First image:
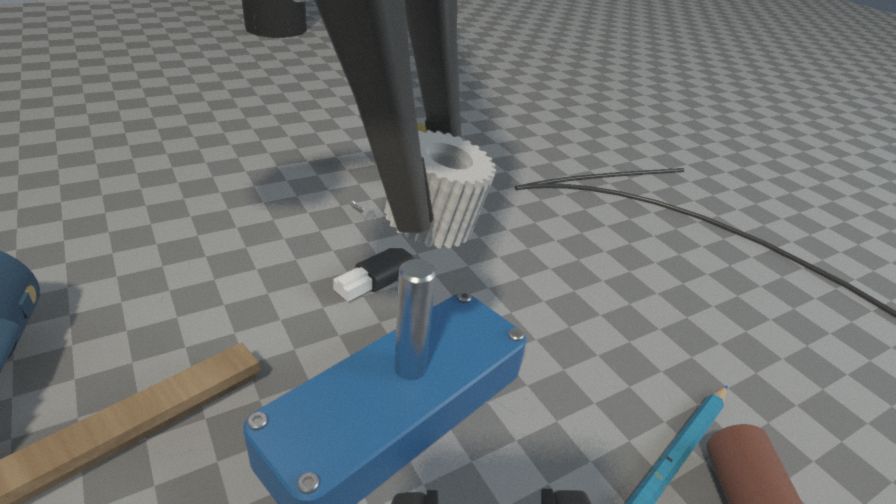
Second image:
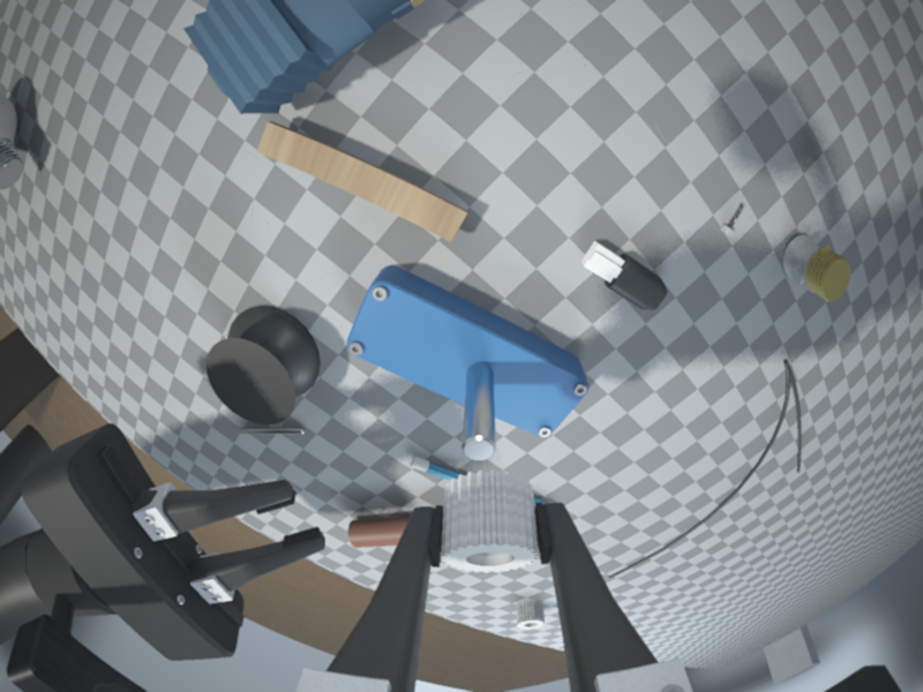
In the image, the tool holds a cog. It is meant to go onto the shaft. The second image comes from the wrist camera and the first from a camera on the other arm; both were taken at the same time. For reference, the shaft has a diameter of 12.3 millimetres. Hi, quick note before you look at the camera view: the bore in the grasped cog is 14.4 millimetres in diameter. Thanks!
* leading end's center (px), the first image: (428, 219)
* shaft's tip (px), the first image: (417, 268)
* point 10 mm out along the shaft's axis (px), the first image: (419, 244)
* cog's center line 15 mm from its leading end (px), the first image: (441, 179)
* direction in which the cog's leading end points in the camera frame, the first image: [-0.28, 0.75, 0.59]
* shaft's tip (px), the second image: (478, 450)
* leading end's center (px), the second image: (488, 491)
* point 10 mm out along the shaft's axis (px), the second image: (478, 471)
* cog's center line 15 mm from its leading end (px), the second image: (489, 534)
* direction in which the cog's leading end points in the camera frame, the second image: [0.01, -0.66, 0.75]
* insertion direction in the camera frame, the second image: [0.05, -0.50, 0.86]
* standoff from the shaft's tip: 18 mm
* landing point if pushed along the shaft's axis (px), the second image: (488, 453)
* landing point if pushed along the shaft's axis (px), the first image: (424, 263)
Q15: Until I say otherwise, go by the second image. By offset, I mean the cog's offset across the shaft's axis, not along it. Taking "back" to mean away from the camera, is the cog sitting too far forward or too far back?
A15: too far back
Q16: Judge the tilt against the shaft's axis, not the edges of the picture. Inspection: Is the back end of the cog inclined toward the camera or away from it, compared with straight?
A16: The back end is inclined 11° away from the camera.
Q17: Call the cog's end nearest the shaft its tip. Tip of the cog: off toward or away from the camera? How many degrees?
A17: Toward, 11°
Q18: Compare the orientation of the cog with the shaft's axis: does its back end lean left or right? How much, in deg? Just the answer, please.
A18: 1° right
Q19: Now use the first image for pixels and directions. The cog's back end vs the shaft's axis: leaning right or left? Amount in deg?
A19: 11° right
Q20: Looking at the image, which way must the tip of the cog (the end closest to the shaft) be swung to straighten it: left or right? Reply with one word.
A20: right
